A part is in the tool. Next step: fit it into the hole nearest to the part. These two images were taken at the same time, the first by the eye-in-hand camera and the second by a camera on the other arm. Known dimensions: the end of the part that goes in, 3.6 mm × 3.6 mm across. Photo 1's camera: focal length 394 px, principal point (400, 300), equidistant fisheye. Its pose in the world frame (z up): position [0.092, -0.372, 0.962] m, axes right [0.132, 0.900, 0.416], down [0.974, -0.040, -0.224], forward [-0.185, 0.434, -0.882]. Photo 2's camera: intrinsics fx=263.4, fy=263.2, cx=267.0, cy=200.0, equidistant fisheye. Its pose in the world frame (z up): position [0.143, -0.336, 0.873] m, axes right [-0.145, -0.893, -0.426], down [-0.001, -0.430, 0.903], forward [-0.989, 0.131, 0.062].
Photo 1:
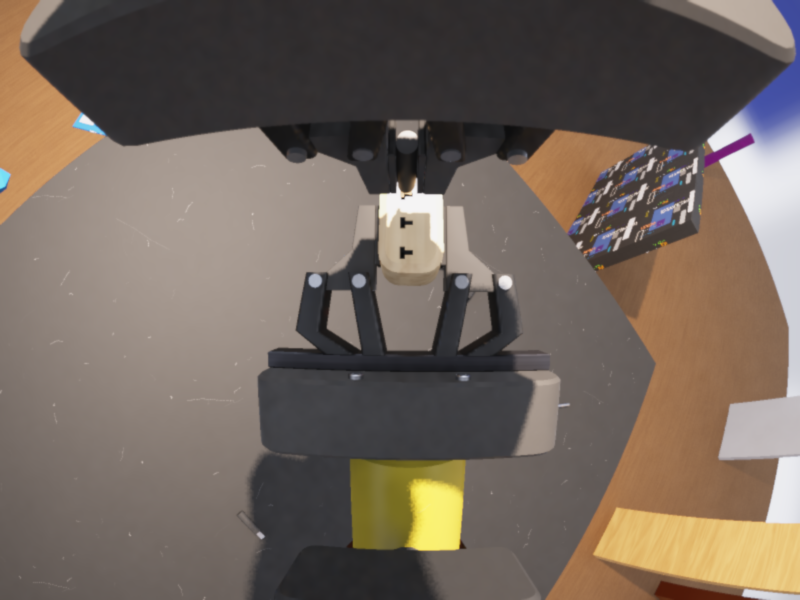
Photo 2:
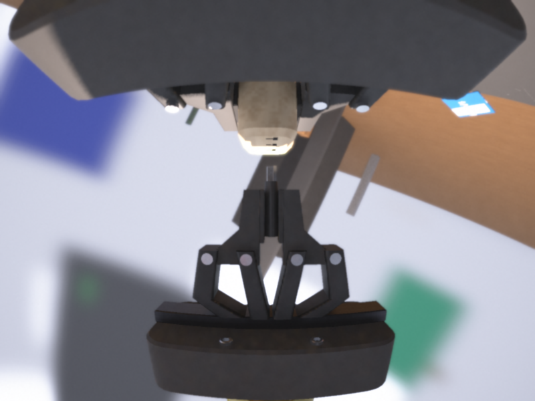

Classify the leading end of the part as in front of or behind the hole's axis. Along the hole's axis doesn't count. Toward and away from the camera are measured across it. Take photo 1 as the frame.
In front
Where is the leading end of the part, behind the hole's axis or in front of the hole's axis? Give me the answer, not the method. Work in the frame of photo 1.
In front
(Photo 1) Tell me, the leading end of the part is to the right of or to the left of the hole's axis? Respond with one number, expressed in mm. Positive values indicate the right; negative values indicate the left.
-0.1
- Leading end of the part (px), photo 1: (406, 192)
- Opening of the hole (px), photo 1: (406, 194)
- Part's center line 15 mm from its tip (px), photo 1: (406, 168)
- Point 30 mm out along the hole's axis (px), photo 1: (407, 144)
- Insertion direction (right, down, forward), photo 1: [0.01, 0.18, 0.98]
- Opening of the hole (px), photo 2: (271, 150)
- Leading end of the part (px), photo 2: (271, 166)
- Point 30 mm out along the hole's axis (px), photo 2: (271, 222)
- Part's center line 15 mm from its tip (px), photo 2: (271, 203)
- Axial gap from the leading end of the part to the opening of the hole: 7.2 mm
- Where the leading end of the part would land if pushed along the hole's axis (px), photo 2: (271, 148)
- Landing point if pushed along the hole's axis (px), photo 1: (406, 202)
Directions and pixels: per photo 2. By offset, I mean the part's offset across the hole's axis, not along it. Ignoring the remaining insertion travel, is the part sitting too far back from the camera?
No.
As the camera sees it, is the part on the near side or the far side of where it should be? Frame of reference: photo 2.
the near side
